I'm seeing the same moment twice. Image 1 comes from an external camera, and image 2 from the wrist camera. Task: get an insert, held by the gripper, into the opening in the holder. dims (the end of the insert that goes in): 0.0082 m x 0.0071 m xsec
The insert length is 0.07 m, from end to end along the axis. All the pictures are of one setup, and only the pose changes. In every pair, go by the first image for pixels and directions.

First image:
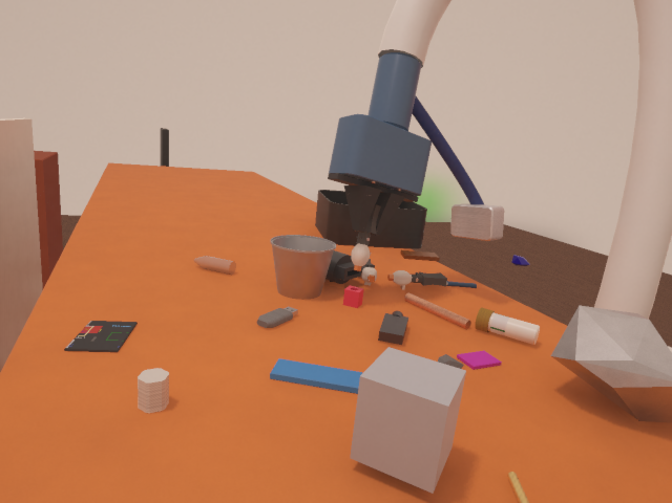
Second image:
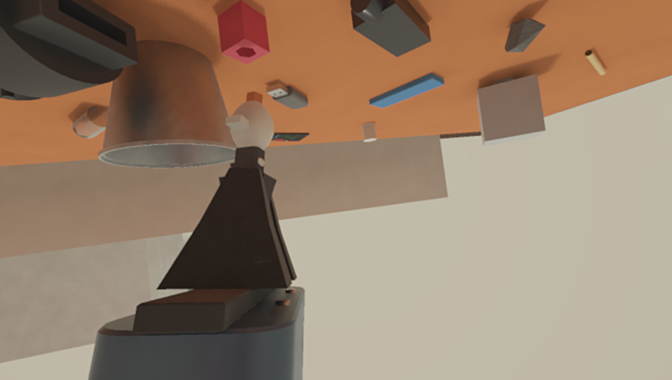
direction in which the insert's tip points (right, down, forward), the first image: [-0.19, 0.98, 0.02]

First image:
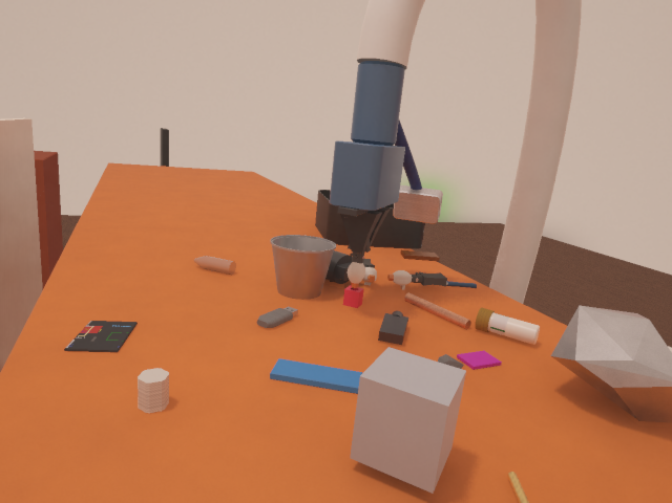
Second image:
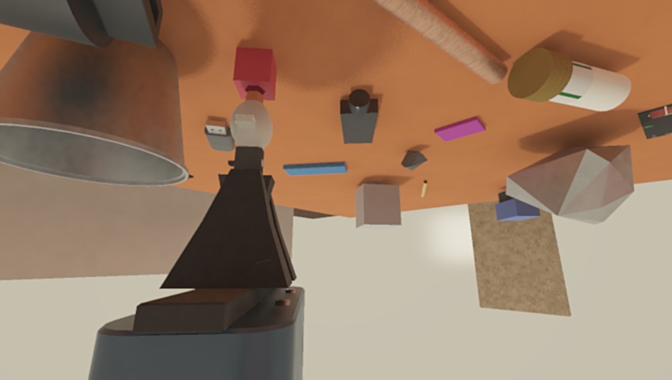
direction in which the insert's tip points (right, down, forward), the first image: [-0.10, 0.96, 0.25]

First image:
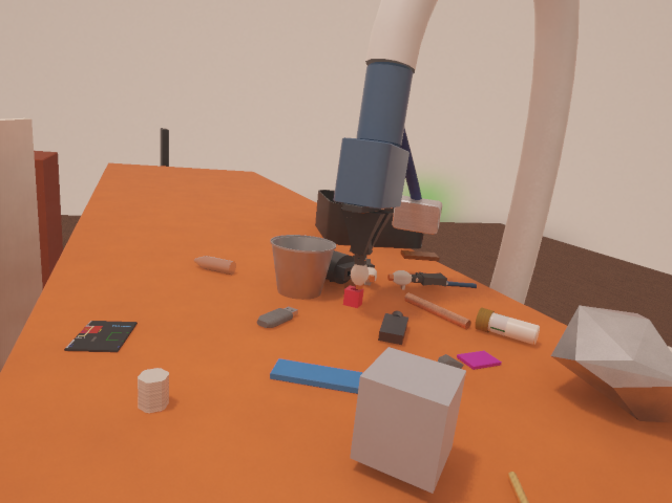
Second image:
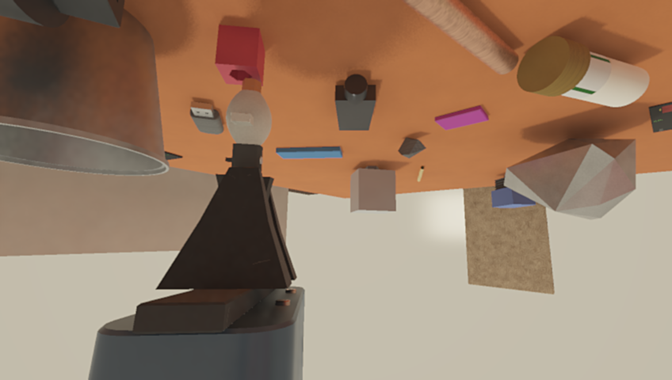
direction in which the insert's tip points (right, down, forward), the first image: [-0.03, 0.93, 0.36]

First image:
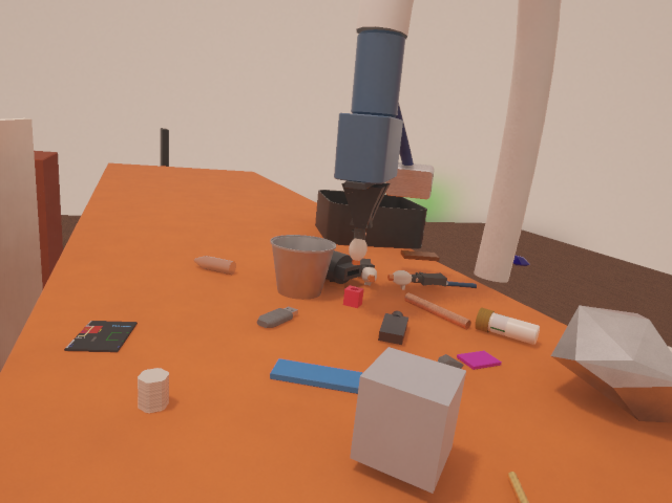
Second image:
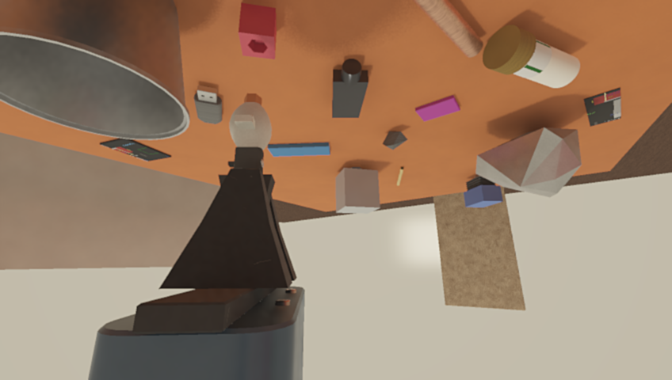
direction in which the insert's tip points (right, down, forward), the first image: [-0.12, 0.97, 0.23]

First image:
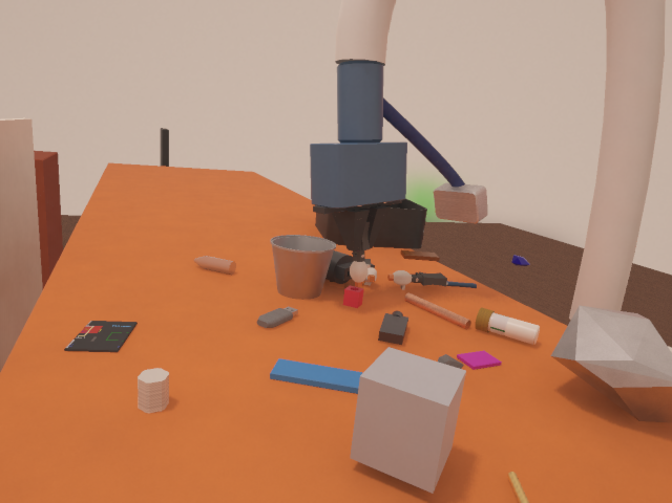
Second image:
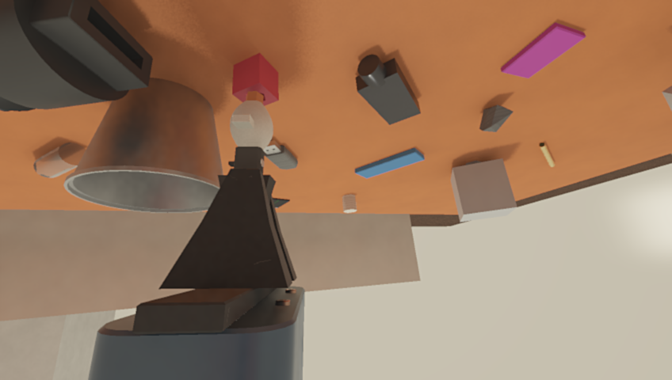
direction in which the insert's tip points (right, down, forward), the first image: [0.01, 0.97, 0.24]
